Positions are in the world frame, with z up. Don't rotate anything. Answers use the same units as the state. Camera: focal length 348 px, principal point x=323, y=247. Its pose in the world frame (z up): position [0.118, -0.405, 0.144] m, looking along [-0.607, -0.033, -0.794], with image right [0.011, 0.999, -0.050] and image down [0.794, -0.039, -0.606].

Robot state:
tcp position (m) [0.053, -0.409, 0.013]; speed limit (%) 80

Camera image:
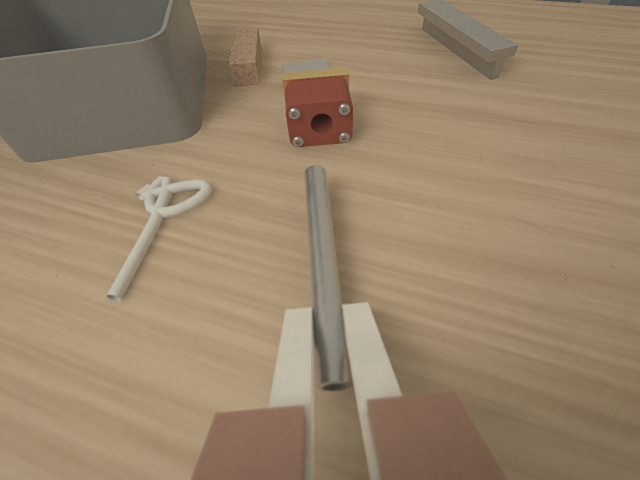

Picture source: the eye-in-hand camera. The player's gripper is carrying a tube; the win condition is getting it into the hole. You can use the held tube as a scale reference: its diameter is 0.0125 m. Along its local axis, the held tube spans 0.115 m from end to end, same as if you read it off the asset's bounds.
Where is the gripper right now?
[0.053, -0.409, 0.013]
